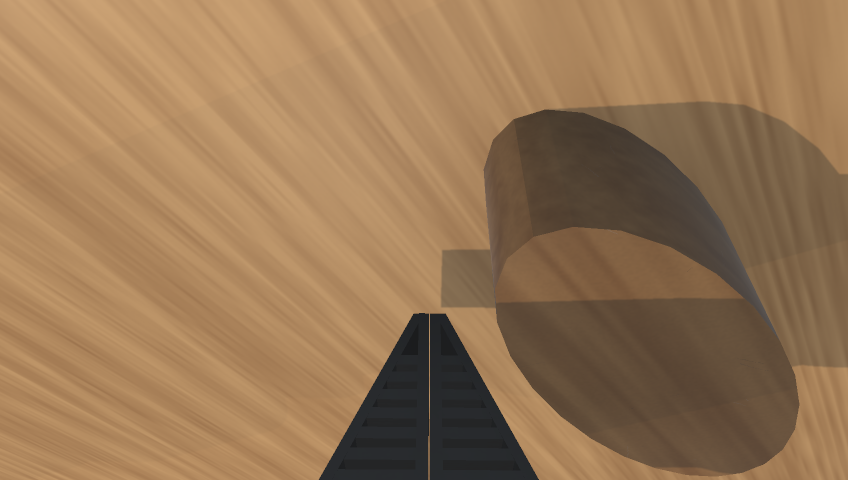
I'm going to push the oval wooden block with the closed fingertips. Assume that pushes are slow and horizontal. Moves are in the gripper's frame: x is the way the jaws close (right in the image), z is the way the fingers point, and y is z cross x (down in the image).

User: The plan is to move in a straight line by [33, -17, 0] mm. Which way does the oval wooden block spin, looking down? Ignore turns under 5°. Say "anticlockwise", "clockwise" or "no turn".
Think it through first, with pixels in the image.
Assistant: The push goes from [429, 335] to [596, 283].
In the image, it goes mostly right.
The center of mass is at [642, 317].
The push's line passes above the center of mass.
Pushing right, above the center of mass, turns it clockwise.
Answer: clockwise
